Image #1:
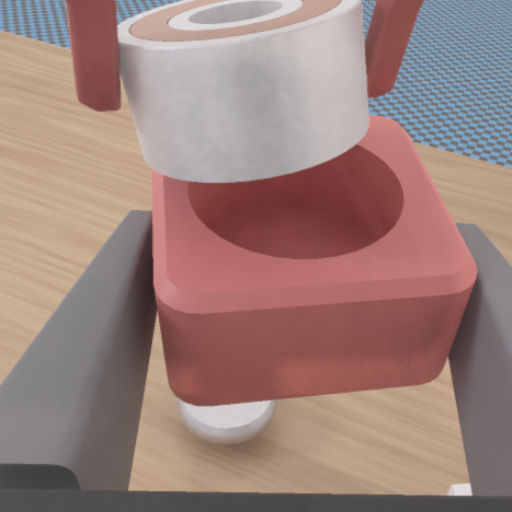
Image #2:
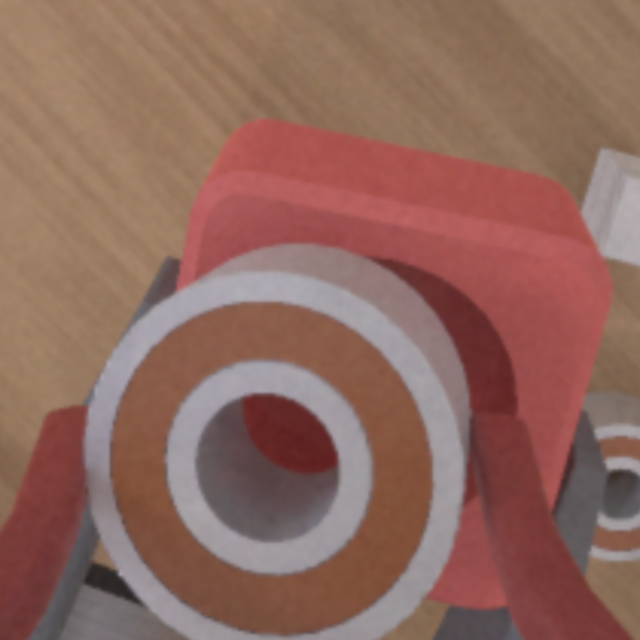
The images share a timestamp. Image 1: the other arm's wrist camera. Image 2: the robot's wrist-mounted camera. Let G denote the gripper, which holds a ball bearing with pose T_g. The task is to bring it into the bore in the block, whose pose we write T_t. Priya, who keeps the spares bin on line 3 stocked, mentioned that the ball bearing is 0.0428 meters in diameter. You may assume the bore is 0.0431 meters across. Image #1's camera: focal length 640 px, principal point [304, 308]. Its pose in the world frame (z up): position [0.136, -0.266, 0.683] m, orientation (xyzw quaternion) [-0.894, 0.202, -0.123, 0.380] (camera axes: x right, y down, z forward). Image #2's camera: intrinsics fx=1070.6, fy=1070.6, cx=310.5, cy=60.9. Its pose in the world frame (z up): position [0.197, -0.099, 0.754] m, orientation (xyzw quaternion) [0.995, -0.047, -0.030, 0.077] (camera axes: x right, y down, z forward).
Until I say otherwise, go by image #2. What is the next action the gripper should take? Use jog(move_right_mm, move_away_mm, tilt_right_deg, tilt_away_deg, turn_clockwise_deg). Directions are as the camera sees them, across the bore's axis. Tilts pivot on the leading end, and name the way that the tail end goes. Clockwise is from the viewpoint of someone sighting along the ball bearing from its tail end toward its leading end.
jog(7.5, 3.9, 7, 13, 0)

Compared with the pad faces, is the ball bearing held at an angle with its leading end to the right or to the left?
Right

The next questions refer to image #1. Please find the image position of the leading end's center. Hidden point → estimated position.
[256, 132]

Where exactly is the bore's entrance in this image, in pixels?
[296, 187]

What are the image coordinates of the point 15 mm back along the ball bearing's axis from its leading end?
[242, 50]

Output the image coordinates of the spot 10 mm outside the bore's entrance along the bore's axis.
[299, 143]

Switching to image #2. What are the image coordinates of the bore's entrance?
[361, 401]

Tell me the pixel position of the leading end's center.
[303, 410]

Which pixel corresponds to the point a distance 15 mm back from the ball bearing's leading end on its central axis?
[279, 448]

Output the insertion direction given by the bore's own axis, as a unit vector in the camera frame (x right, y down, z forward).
[0.07, -0.21, 0.97]

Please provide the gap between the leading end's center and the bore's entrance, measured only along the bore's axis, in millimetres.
10.7 mm

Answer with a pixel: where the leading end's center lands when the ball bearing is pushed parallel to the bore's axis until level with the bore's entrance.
[309, 369]

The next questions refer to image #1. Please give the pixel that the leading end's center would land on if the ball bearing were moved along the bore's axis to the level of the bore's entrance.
[255, 179]

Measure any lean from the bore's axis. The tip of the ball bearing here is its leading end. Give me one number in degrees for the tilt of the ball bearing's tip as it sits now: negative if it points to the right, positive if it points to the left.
-11°
